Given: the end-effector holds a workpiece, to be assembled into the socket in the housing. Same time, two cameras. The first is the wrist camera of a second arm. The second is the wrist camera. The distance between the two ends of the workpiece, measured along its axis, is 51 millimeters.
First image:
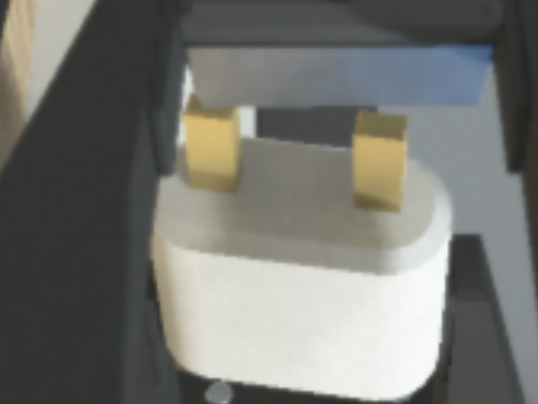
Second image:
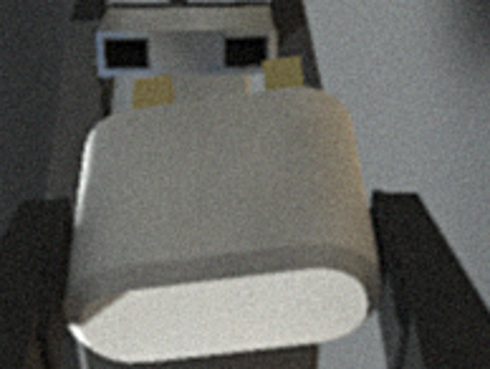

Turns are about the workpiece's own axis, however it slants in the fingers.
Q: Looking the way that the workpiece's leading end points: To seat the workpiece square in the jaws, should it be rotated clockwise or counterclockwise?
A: Clockwise
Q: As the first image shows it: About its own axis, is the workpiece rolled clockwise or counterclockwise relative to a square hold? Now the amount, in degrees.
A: Clockwise, 9°
